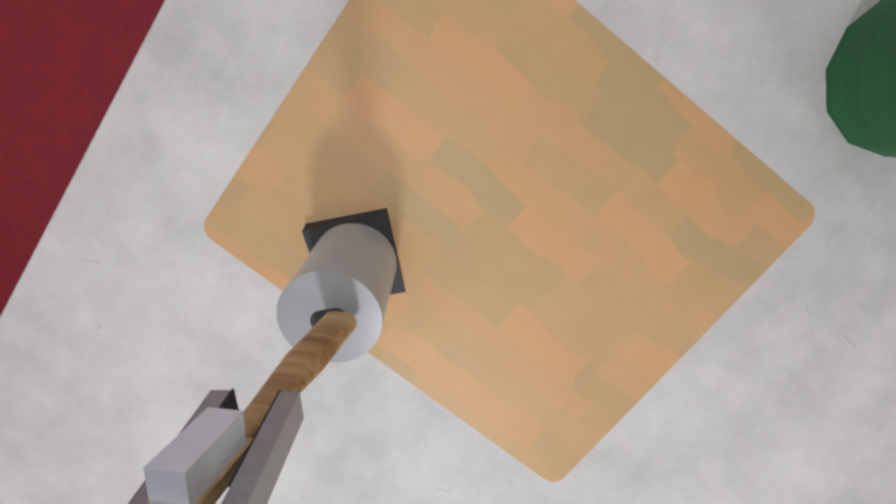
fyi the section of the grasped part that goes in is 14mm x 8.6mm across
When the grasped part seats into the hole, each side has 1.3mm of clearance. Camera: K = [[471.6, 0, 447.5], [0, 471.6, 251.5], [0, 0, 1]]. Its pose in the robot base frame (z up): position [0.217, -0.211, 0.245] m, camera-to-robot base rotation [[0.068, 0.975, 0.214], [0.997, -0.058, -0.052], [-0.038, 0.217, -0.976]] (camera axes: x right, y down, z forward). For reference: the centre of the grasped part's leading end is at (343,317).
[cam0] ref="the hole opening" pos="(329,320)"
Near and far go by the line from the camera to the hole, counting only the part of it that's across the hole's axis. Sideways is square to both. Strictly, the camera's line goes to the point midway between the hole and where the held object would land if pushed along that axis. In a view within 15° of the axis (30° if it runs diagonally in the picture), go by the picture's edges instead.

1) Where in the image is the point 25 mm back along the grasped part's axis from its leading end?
(319,345)
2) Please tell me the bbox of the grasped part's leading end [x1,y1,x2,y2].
[333, 311, 353, 323]
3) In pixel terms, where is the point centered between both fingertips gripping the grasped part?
(259,401)
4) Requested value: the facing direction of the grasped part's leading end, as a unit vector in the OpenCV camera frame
[0.13, -0.26, 0.96]
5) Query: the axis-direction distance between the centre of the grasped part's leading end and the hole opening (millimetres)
1 mm
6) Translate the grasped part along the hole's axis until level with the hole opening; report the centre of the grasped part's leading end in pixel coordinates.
(344,316)
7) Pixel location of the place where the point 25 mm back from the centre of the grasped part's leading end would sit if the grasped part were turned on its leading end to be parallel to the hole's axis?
(329,352)
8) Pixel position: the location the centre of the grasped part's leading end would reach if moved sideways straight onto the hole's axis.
(328,322)
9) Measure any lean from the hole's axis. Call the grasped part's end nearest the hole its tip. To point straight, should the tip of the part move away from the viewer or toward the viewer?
toward
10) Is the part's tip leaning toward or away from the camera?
It's leaning away from the camera.
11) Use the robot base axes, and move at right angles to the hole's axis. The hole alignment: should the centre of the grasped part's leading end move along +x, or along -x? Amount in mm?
+x, 2 mm
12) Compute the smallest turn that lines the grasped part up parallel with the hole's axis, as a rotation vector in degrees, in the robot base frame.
[-7, 8, 1]
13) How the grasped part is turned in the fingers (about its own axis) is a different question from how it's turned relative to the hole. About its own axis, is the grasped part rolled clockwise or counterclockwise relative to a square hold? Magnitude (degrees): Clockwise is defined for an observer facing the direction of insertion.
Clockwise, 1°
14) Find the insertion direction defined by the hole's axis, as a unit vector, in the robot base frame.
[-0.17, -0.02, -0.98]
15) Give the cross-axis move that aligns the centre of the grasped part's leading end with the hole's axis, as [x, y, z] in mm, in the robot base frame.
[1.7, -6.4, -0.2]
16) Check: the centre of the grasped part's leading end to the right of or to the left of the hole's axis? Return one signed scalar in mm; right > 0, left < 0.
5
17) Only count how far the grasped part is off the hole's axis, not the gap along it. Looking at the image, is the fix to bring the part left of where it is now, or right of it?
The fix is to bring it left.
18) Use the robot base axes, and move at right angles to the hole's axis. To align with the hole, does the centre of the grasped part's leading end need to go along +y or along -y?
-y
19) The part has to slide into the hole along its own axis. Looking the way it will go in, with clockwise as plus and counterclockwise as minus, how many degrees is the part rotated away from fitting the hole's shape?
+12°
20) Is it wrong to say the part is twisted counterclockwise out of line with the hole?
Yes
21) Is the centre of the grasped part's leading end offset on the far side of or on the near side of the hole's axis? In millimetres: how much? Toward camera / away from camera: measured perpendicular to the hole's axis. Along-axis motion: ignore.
Near side, 5 mm
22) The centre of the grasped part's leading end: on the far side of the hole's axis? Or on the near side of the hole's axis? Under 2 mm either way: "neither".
Near side
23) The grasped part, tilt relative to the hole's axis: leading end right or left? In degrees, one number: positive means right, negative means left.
10
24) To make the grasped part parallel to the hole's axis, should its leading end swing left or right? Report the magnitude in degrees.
Left, 10°
